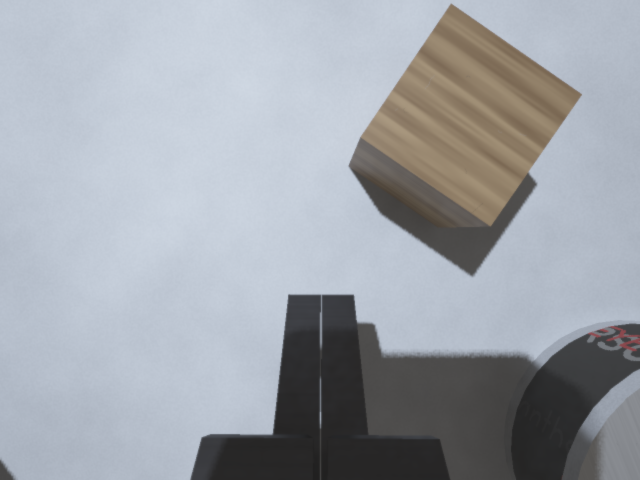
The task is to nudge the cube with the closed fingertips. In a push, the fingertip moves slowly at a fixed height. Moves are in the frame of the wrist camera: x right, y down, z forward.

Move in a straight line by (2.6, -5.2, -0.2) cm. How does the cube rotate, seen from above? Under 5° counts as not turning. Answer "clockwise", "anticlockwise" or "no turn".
clockwise

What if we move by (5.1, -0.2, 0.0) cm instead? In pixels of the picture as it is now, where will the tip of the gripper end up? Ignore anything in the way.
(505, 315)

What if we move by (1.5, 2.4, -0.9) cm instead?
(379, 424)
